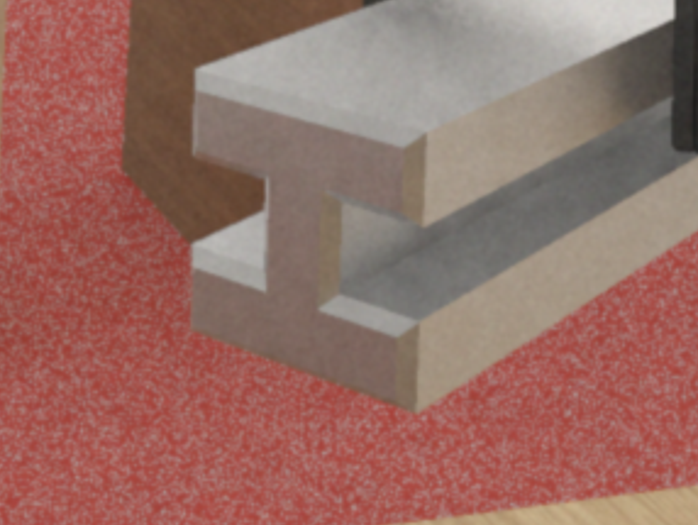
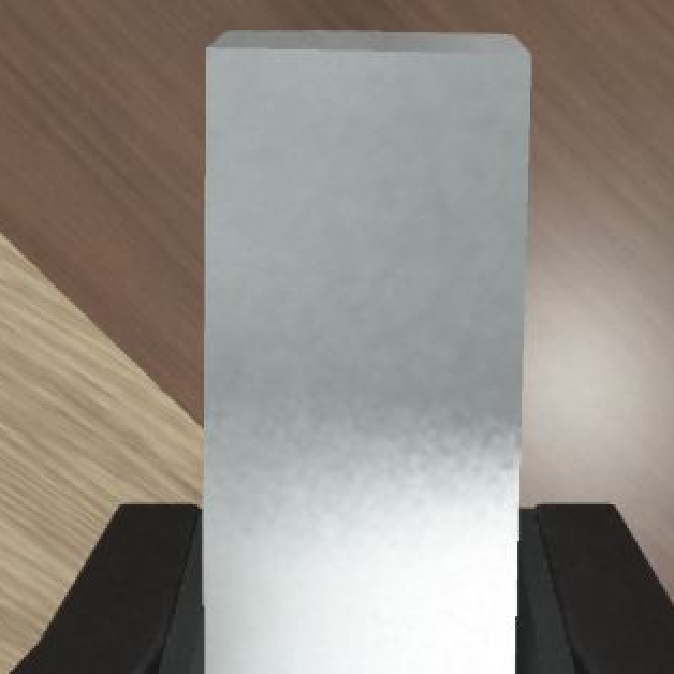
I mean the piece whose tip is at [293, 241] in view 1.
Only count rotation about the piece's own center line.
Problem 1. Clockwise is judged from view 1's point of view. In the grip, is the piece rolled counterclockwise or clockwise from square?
clockwise
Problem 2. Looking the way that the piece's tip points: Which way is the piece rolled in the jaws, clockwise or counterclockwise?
counterclockwise
